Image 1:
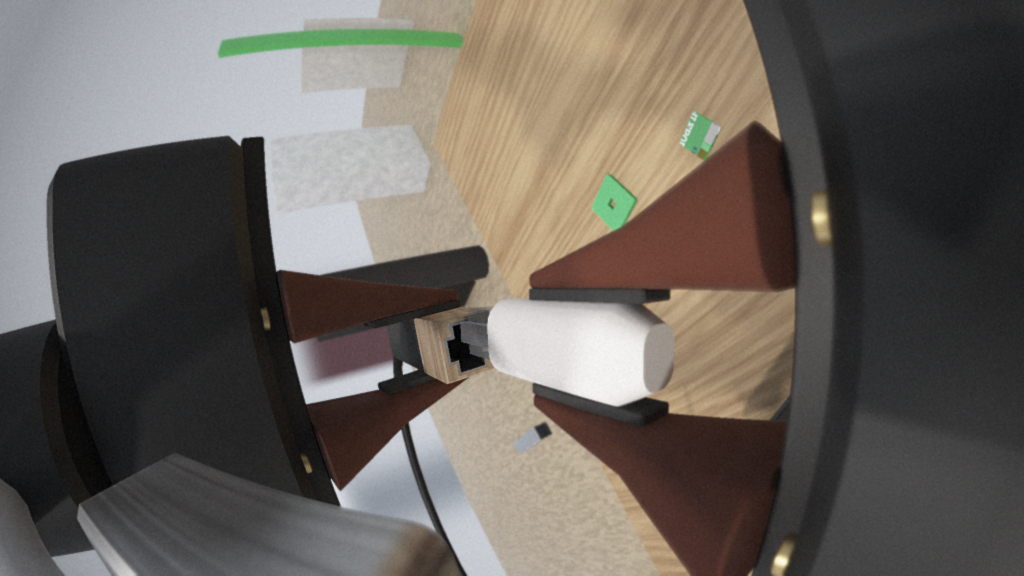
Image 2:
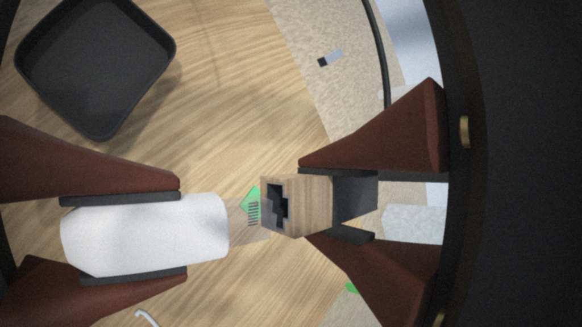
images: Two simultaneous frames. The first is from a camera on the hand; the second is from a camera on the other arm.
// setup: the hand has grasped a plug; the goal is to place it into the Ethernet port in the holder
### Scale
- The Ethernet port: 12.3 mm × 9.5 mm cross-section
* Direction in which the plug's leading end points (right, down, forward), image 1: [-0.56, 0.00, 0.83]
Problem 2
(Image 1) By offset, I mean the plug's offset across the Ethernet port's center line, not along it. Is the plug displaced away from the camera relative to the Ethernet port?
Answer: Yes
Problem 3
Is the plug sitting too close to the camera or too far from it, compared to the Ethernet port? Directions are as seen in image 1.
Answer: Too far
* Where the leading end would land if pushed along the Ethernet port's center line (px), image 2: (268, 215)
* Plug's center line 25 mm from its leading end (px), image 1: (540, 340)
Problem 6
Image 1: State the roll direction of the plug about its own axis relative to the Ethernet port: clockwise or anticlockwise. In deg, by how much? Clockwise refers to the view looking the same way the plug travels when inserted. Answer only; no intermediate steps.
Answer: 7.7 degrees clockwise
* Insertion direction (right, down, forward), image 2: [0.75, -0.02, 0.66]
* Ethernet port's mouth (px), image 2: (274, 205)
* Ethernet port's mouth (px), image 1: (469, 346)
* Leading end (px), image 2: (265, 216)
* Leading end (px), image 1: (479, 329)
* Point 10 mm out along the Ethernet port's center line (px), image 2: (243, 210)
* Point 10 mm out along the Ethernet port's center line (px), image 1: (489, 351)
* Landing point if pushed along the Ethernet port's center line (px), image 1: (477, 329)
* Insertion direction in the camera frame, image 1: [-0.56, 0.00, 0.83]
